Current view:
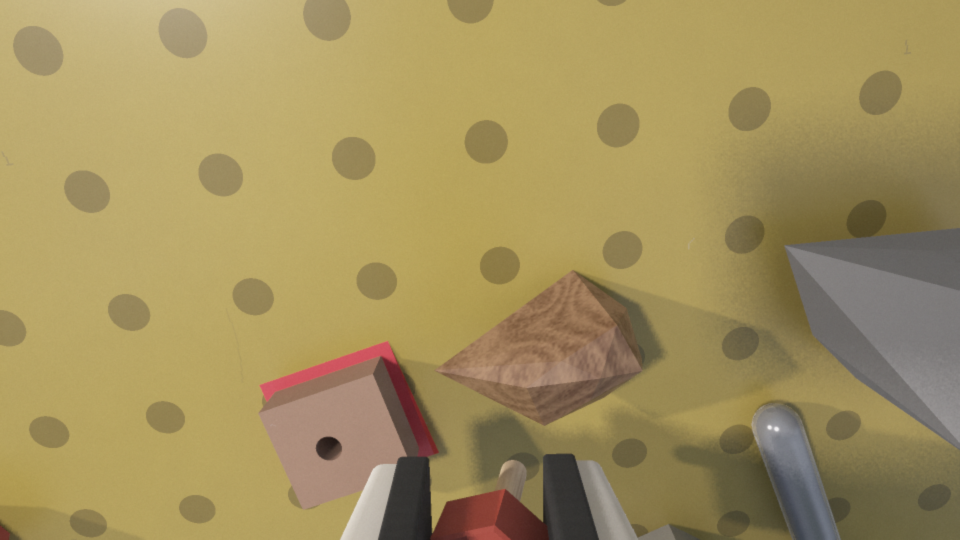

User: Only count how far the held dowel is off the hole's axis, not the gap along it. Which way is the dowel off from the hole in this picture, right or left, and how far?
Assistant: Right, 35.8 mm
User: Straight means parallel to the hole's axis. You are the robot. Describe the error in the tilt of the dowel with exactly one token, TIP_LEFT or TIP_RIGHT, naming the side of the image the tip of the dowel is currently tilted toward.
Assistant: TIP_RIGHT
